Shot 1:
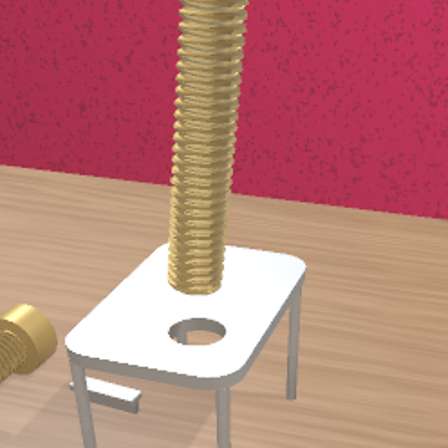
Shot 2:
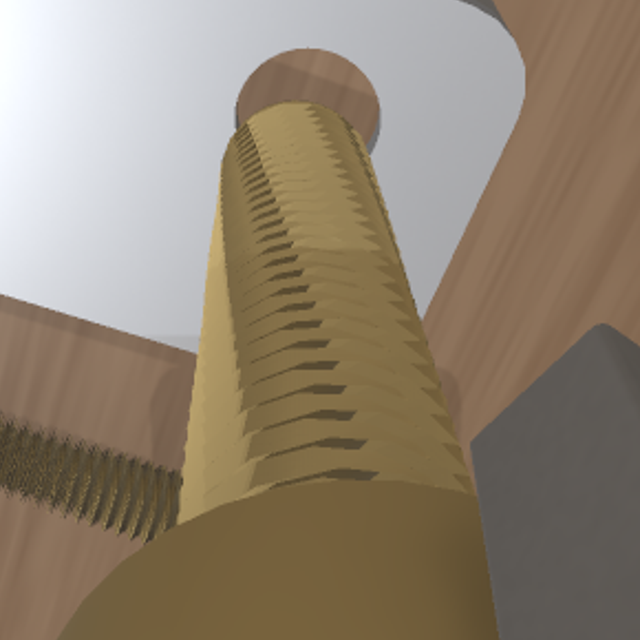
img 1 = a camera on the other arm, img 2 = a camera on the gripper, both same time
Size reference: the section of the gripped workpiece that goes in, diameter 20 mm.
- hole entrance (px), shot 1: (197, 331)
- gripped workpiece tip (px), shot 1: (194, 282)
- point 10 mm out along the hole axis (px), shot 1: (196, 306)
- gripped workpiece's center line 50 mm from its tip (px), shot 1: (204, 136)
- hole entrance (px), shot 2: (307, 120)
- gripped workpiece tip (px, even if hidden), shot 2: (295, 171)
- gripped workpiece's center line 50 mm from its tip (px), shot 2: (310, 326)
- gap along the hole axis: 18.5 mm
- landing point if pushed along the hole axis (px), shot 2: (297, 122)
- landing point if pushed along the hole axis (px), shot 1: (196, 329)
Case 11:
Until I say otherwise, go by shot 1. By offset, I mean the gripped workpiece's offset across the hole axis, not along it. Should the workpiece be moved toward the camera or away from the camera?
toward the camera
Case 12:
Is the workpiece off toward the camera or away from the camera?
away from the camera
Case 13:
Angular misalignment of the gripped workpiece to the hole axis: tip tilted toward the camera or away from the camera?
away
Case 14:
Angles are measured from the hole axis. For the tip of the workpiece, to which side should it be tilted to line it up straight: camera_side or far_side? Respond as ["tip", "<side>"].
["tip", "camera_side"]
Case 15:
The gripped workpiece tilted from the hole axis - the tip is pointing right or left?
left
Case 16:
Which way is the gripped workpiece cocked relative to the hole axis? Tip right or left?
left
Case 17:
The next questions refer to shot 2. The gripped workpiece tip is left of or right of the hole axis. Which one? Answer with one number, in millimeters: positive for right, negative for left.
-1.5
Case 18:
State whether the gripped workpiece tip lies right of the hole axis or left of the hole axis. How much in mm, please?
left, 1.5 mm
